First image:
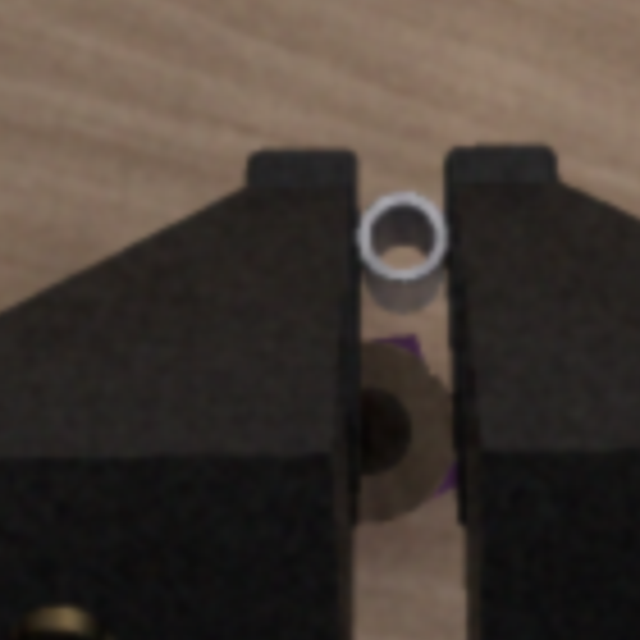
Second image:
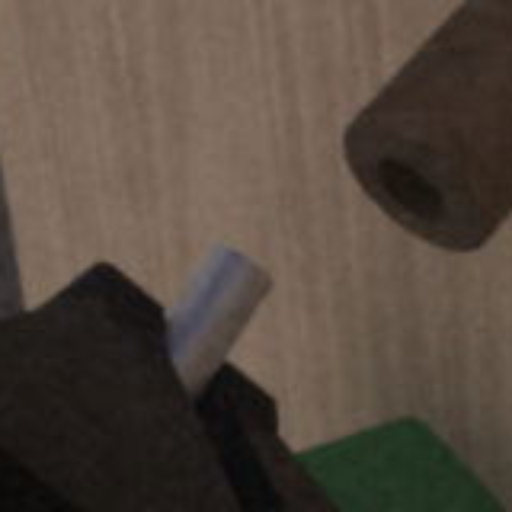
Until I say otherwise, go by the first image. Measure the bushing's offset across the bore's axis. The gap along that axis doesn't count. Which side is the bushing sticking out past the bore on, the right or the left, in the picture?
right
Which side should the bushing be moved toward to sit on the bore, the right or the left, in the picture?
left
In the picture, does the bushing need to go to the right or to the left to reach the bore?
It needs to go to the left.
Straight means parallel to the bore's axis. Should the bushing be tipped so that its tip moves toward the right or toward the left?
Its tip should move toward the left.
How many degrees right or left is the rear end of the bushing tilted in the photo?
9° left.
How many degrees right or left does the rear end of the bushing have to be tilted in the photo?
9° right.
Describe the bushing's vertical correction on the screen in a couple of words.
Move it down
